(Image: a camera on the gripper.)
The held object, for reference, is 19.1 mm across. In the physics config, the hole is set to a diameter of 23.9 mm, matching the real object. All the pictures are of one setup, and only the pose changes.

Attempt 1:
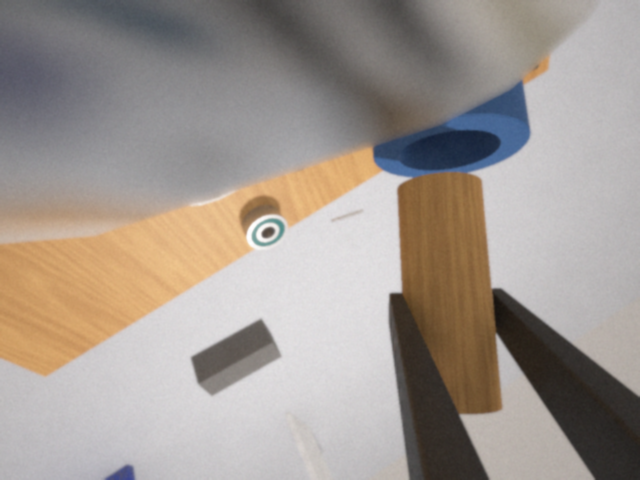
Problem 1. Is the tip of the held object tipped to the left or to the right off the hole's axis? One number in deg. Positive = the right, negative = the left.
2
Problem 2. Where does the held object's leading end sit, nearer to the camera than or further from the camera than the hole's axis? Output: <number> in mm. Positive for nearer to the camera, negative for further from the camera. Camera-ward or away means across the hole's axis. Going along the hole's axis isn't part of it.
3.9
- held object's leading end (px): (438, 186)
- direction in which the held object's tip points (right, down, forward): [-0.01, -0.98, 0.20]
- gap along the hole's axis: 9.6 mm

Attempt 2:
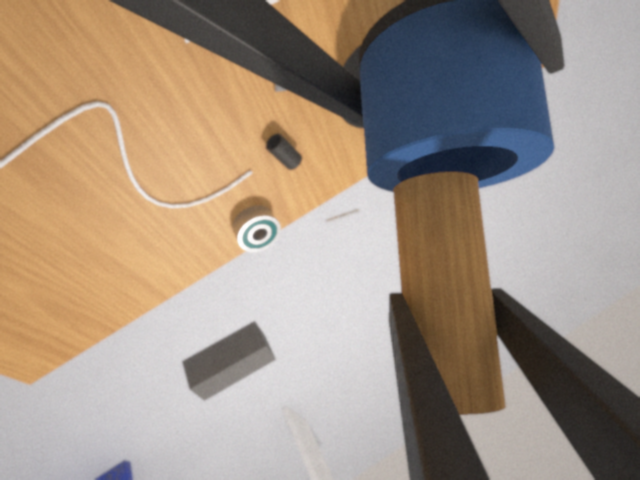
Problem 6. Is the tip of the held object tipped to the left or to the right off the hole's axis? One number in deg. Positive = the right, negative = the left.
0
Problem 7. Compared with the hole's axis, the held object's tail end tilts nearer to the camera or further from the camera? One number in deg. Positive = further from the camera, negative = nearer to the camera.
-1
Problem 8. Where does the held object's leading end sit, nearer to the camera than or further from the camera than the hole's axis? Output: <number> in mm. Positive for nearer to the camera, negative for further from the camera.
-9.5
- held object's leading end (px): (434, 186)
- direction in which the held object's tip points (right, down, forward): [-0.04, -0.98, 0.20]
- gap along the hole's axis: 0.3 mm
